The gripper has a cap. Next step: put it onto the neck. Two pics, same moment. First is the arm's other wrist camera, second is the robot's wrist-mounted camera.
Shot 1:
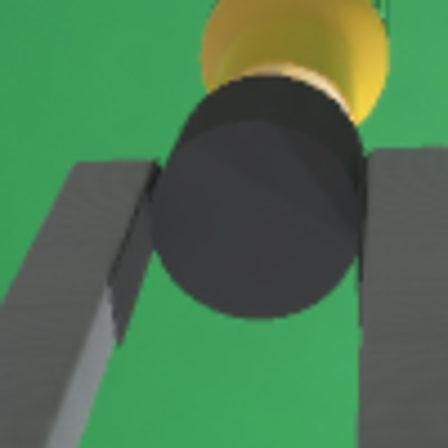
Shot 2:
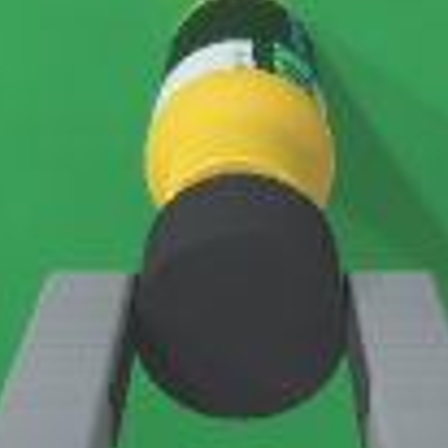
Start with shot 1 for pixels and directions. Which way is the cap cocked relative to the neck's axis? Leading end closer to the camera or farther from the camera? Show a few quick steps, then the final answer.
If it were straight, the cap would be seen about 29° from end-on
It's seen about 25° from end-on
Its back end leans 29 - 25 = 4° closer to the camera, so its leading end points farther from the camera
Answer: farther
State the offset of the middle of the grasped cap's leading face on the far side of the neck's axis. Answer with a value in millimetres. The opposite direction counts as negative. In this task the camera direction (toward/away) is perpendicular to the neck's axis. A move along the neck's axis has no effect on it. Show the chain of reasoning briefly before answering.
Shot 1: leading end at [270, 164], neck at [279, 133]
Shot 2: leading end at [240, 259], neck at [238, 231]
Let g be the gap along the axis, d the offset away from shot 1's camera, and s the offset to the right in shot 1
s ≈ -0.4 mm
In shot 1 it looks 4.8 mm out along the axis: 0.46 g + 0.89 d = 4.8
In shot 2 it looks 4.2 mm out along the axis: 0.41 g - 0.89 d - 0.22 s = 4.2
Solving: g = 10.2 mm, d = 0.1 mm
Answer: +0.1
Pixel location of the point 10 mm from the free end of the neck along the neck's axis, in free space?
[273, 163]
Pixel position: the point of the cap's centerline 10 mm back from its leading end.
[262, 192]
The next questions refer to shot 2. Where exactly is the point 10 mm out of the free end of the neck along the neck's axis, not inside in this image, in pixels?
[238, 258]
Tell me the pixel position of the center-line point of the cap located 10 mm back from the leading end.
[240, 294]
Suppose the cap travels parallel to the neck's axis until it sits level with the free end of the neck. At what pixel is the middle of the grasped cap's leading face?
[241, 231]
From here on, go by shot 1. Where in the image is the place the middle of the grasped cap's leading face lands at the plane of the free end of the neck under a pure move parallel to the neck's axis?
[276, 133]
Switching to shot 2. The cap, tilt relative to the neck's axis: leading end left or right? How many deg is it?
0 degrees
